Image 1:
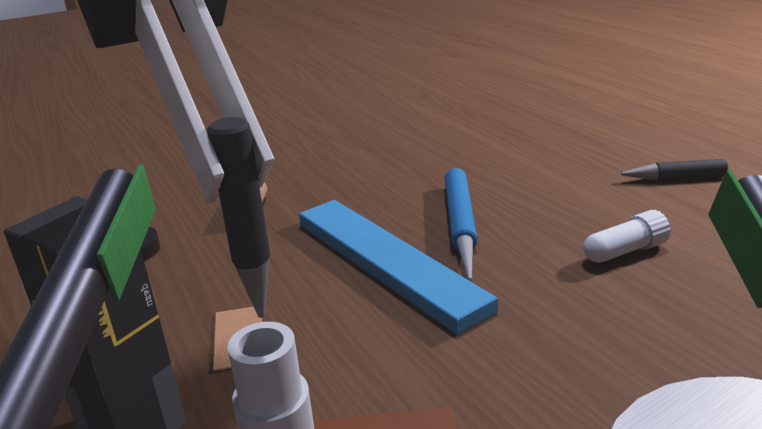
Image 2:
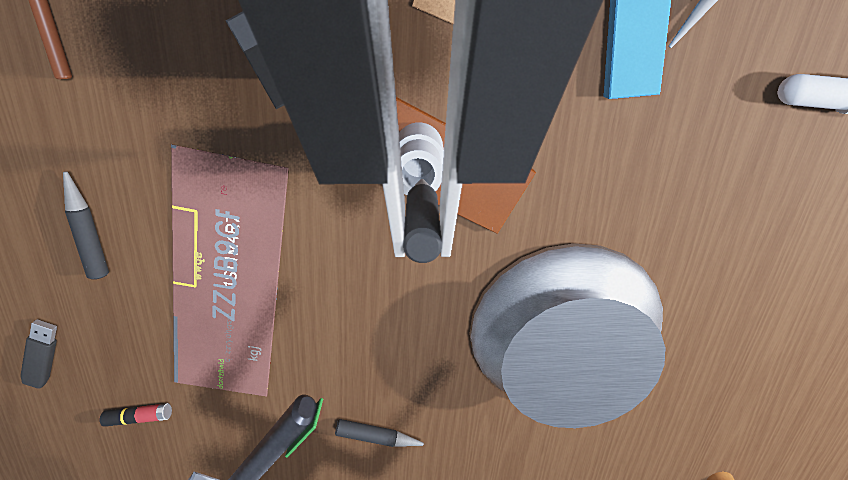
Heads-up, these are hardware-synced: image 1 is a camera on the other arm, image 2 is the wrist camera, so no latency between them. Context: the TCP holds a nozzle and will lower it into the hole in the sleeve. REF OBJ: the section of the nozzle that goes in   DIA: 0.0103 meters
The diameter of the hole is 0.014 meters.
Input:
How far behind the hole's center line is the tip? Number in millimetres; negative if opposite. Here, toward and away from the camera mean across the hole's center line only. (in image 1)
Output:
0.5
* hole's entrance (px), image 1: (261, 342)
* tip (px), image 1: (261, 315)
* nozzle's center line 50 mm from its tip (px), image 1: (234, 164)
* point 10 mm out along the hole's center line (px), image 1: (256, 315)
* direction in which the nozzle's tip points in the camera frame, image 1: [0.06, 0.88, 0.47]
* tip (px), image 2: (421, 181)
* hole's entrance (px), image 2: (418, 174)
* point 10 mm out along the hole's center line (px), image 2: (418, 181)
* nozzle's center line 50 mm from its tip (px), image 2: (422, 230)
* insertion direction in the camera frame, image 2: [-0.01, -0.42, 0.91]
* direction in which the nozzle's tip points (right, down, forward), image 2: [-0.01, -0.42, 0.91]
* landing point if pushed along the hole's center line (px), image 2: (421, 174)
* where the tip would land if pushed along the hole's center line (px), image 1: (265, 340)
